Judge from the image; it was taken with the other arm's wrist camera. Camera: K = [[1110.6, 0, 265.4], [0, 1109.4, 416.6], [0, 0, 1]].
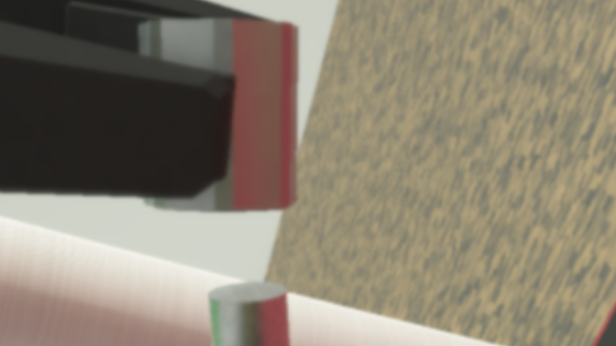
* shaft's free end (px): [247, 291]
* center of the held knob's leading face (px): [220, 205]
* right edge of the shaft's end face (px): [286, 288]
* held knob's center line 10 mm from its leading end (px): [219, 101]
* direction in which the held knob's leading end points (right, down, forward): [-0.01, 0.96, 0.27]
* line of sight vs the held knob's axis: 85 degrees
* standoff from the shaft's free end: 0.0097 m
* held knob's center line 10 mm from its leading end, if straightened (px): [212, 101]
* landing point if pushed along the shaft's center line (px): [227, 300]
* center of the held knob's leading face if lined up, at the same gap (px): [241, 199]

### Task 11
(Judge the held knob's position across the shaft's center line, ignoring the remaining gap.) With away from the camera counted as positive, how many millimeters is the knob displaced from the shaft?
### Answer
-3.0 mm

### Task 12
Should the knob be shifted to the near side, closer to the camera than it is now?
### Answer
No

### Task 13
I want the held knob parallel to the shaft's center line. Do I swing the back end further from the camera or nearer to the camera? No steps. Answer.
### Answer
nearer

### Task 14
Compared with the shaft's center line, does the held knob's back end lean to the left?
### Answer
no
